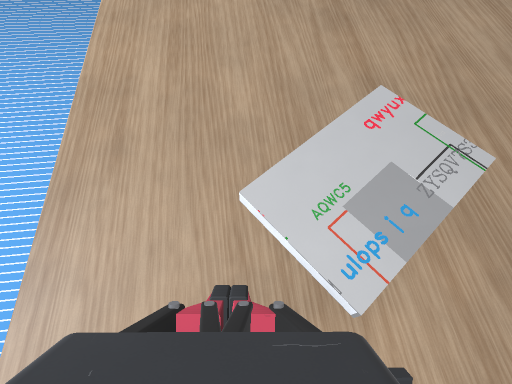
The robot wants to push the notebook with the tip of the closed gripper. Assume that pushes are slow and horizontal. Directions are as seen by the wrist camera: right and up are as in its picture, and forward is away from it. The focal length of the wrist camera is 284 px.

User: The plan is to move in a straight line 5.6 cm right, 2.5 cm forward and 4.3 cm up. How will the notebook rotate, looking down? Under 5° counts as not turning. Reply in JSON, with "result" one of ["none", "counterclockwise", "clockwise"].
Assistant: {"result": "none"}

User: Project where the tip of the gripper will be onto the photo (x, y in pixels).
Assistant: (325, 219)
